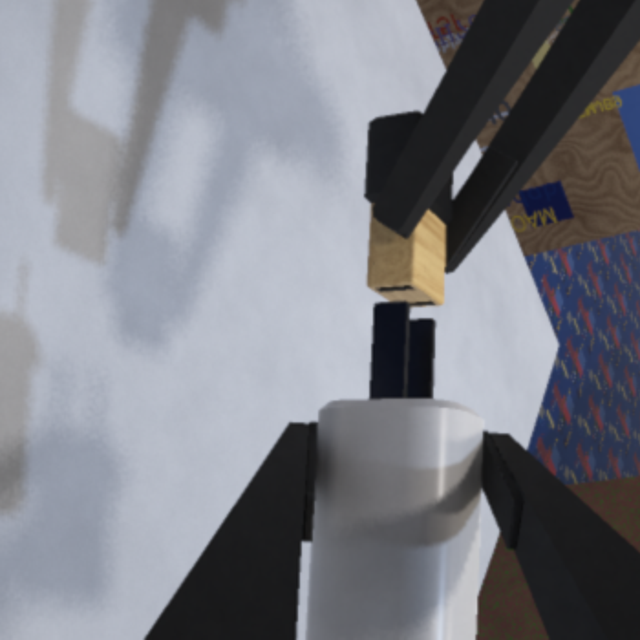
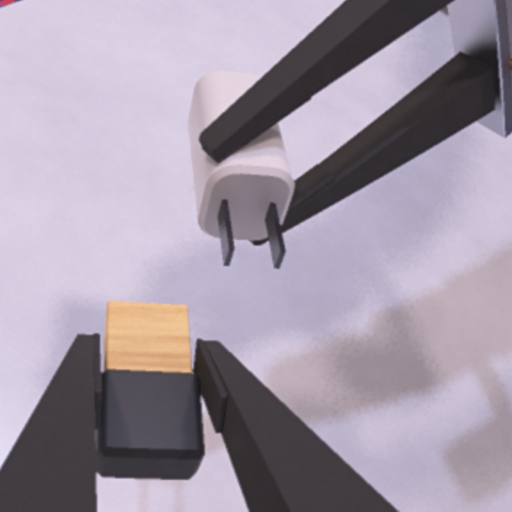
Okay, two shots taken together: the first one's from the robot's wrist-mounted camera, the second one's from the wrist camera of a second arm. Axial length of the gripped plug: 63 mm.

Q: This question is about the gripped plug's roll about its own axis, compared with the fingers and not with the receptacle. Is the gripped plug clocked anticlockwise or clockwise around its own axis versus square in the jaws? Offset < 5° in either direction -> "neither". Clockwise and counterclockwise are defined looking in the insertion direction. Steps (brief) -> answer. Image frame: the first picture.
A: Across its tip, its midline runs from (389, 311) to (422, 309)
Square in the fingers, that would run from (388, 309) to (423, 311)
So it's rolled about 29° anticlockwise
Answer: Anticlockwise
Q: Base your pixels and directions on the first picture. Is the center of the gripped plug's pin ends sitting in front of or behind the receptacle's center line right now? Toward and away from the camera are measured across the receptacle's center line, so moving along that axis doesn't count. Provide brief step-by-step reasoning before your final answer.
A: The first picture: tip at (405, 310), receptacle at (406, 296)
The second picture: tip at (255, 260), receptacle at (145, 315)
Let g be the gap along the axis, d the offset away from the first picture's camera, and s the offset to the right in the first picture
s ≈ 0.0 mm
In the first picture it looks 2.5 mm out along the axis: 0.96 g + 0.27 d = 2.5
In the second picture it looks 26.5 mm across the axis (right is positive): -0.96 d - 0.27 s = 26.5
Solving: g = 10.4 mm, d = -27.6 mm
Answer: In front
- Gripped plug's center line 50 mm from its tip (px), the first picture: (393, 592)
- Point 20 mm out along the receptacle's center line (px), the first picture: (402, 388)
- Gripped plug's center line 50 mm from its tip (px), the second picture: (232, 131)
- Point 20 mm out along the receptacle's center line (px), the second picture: (144, 253)
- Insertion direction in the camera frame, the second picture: [0.01, 0.67, -0.74]
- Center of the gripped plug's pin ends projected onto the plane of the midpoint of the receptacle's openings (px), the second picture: (260, 293)
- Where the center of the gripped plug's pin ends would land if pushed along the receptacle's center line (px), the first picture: (407, 256)
